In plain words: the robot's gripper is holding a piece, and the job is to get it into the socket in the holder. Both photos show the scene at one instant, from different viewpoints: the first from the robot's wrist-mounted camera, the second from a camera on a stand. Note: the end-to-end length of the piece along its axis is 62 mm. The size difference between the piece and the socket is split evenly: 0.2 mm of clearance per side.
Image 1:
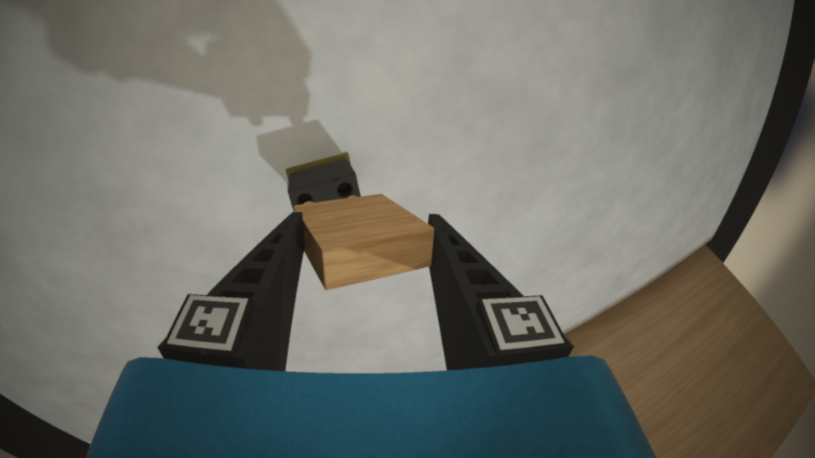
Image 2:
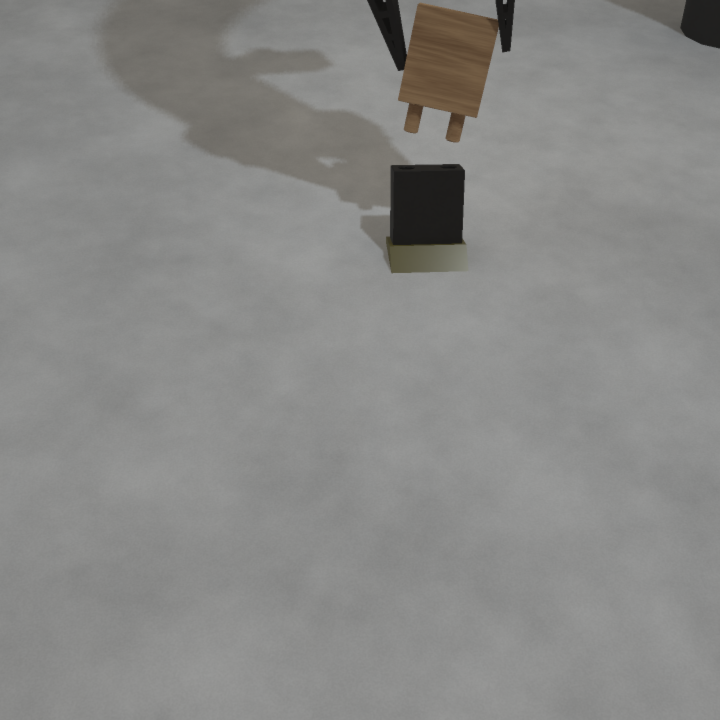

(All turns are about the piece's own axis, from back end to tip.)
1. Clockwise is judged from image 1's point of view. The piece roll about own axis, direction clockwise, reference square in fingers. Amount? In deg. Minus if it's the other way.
-2
